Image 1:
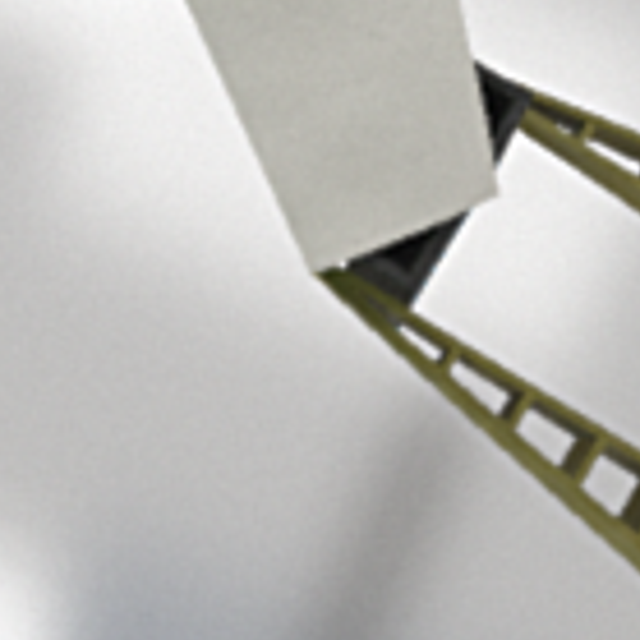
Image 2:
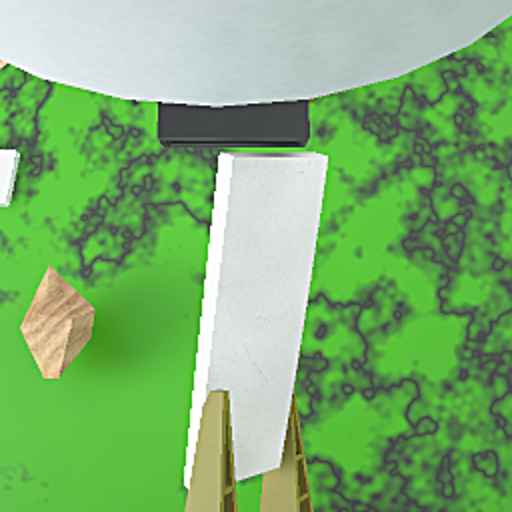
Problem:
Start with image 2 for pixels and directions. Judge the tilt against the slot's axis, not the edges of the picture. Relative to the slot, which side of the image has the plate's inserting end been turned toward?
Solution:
Right
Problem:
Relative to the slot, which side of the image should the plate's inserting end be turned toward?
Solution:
Left
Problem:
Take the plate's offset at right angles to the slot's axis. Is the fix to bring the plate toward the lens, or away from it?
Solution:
Toward the lens, 1 mm.
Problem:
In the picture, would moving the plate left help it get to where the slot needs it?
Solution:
Yes
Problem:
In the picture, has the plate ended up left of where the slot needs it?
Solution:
No
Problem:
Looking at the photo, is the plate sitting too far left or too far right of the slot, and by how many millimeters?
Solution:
Too far right, 10 mm
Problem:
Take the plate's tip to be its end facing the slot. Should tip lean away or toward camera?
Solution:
away
